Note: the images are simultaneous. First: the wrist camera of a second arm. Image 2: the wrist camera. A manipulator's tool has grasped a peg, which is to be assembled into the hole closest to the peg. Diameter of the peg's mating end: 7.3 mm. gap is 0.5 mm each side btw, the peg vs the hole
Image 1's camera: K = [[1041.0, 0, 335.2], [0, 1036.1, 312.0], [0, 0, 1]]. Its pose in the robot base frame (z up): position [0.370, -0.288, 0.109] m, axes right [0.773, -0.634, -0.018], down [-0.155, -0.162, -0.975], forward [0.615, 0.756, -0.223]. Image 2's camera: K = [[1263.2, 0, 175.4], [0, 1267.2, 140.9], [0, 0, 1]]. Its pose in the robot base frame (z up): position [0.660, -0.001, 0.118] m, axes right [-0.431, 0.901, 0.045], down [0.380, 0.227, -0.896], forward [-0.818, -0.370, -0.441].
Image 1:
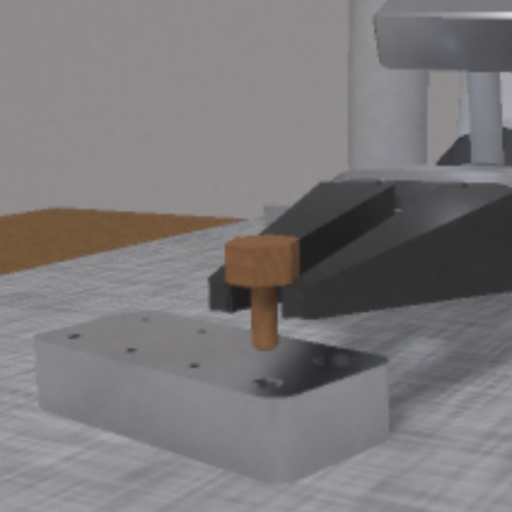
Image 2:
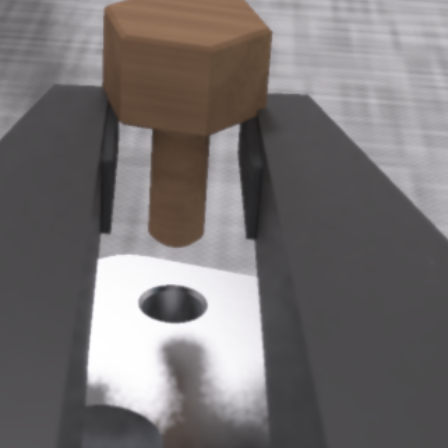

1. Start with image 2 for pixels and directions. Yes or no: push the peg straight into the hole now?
Yes. It's lined up and straight, so guide it straight in.
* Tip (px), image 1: (265, 348)
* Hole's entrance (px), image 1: (266, 383)
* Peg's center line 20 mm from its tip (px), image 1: (263, 278)
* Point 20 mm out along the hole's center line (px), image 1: (264, 314)
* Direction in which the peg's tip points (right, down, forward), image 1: [0.02, 0.97, 0.22]
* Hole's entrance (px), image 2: (172, 303)
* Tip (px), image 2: (175, 237)
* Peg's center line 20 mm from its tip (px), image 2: (182, 96)
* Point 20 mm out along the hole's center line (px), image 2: (179, 170)
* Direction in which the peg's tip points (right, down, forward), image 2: [-0.04, 0.90, 0.44]
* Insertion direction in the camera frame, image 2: [-0.05, 0.90, 0.44]
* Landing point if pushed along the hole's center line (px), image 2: (172, 303)
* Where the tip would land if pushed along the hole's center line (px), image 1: (266, 383)
